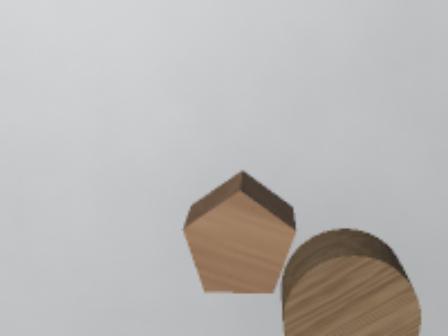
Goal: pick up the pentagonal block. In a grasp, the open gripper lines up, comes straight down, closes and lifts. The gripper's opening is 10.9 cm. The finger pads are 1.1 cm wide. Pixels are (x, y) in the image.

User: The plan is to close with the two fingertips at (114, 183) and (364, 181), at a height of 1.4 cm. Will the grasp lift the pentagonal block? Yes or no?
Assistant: No
